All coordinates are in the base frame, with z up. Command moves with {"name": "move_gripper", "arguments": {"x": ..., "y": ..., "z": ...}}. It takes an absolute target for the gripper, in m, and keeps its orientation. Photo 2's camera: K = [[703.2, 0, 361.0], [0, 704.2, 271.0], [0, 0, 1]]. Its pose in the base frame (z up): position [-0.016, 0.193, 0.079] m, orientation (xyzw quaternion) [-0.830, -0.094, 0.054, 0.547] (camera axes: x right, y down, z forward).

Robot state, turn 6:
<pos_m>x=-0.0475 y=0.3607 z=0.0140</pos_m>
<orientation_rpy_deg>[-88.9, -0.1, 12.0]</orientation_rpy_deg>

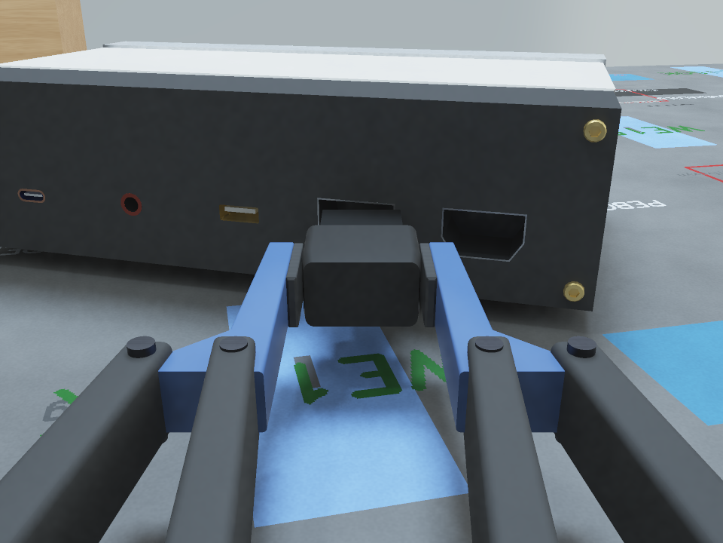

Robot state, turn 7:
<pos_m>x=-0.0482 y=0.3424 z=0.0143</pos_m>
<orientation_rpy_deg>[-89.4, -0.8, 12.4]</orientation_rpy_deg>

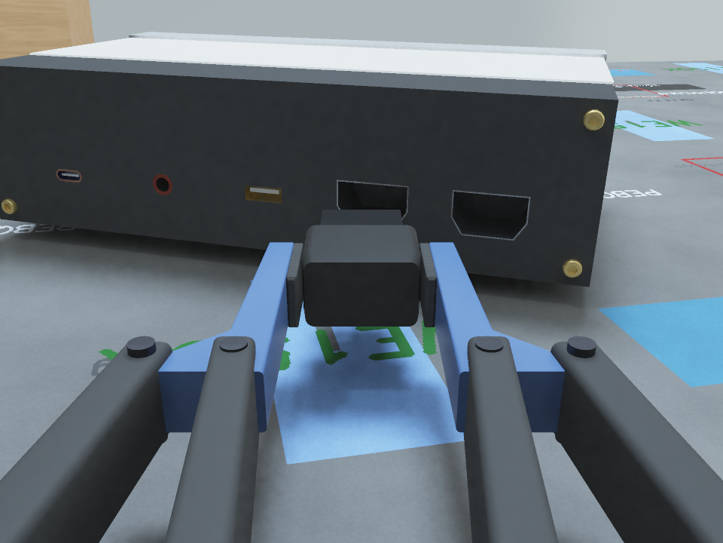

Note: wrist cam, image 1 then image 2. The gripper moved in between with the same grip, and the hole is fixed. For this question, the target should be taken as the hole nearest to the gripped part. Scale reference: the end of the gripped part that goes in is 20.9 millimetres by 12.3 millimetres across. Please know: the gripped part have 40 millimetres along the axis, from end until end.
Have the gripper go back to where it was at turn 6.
{"name": "move_gripper", "arguments": {"x": -0.0475, "y": 0.3607, "z": 0.0140}}
